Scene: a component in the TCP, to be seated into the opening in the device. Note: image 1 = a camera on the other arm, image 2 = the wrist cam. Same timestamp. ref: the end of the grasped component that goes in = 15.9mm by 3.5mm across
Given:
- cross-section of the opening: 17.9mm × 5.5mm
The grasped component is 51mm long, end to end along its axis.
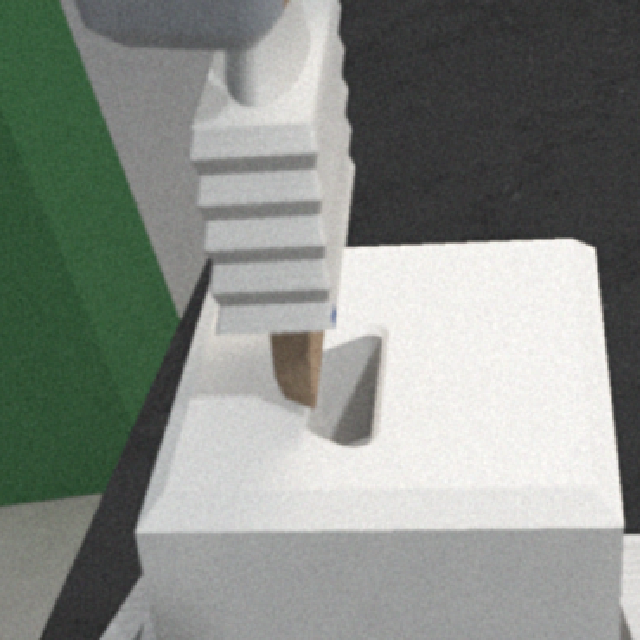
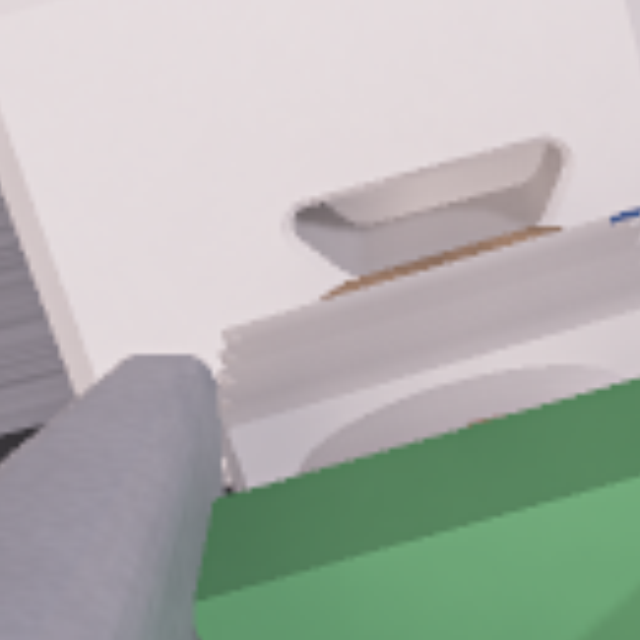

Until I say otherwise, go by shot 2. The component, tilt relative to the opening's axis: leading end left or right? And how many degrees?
1.7° left
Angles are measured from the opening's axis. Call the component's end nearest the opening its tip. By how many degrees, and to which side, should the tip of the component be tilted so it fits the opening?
1.7° to the right
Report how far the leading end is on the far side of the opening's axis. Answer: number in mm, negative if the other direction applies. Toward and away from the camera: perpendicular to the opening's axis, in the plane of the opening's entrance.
3.1
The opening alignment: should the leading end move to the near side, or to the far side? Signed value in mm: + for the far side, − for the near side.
-3.1
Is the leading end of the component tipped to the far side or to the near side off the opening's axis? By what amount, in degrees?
0.3° to the far side
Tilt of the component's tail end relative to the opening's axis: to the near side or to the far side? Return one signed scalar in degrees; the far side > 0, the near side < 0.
-0.3
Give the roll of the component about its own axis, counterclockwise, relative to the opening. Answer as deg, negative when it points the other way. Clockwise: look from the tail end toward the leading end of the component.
1.0
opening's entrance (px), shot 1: (344, 382)
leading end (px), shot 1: (304, 364)
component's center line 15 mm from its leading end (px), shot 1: (285, 202)
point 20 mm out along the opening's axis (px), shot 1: (324, 160)
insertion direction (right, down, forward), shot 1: [0.10, 0.80, 0.59]
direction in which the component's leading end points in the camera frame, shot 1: [0.11, 0.78, 0.61]
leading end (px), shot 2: (447, 273)
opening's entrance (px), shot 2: (433, 218)
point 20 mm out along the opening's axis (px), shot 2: (432, 326)
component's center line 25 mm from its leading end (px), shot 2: (461, 419)
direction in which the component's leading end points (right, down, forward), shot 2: [-0.03, -0.41, 0.91]
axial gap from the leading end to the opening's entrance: 1.9 mm
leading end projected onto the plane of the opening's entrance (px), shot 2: (447, 264)
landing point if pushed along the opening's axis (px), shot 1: (306, 383)
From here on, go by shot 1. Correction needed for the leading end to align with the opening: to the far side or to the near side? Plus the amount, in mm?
0.4 mm to the near side
